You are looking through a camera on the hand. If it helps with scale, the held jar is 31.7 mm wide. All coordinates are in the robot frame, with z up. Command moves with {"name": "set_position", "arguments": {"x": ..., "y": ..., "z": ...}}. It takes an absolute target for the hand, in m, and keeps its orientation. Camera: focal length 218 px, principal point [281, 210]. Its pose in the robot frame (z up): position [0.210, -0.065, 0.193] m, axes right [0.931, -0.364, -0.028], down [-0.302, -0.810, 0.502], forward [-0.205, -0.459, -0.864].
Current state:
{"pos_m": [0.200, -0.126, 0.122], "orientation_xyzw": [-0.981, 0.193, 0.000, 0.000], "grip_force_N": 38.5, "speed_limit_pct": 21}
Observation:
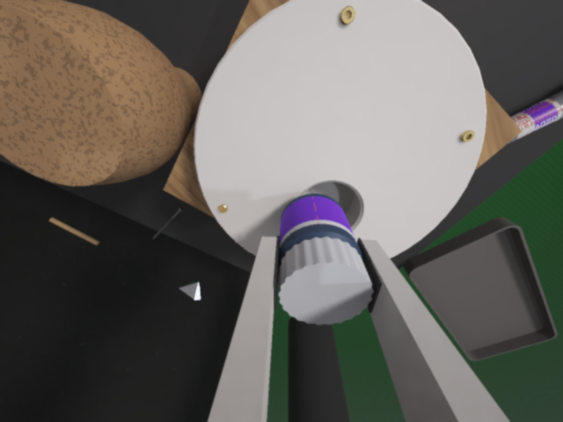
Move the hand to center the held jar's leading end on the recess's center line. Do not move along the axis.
{"name": "set_position", "arguments": {"x": 0.209, "y": -0.126, "z": 0.122}}
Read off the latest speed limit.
21%
